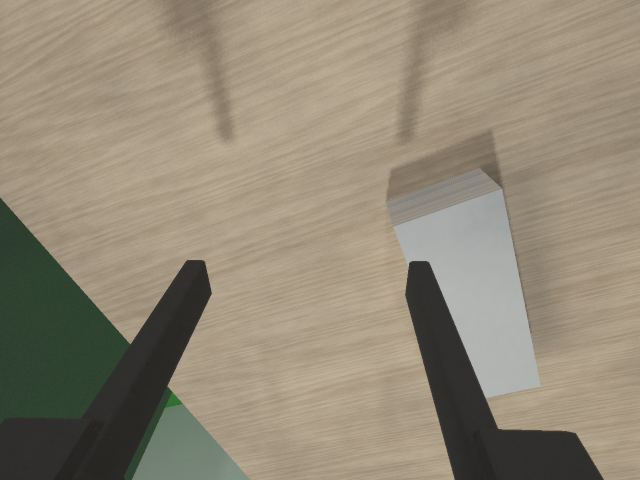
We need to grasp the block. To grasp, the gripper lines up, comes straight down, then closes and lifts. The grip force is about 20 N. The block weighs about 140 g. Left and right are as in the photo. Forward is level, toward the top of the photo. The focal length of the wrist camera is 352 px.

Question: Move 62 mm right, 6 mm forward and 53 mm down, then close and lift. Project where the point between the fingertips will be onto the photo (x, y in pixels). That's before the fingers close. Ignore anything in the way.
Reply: (446, 204)

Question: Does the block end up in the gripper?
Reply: Yes.

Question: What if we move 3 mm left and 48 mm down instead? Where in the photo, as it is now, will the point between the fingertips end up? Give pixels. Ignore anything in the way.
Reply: (308, 217)

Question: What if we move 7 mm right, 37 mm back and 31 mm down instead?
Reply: (328, 302)

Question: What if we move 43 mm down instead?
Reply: (313, 223)
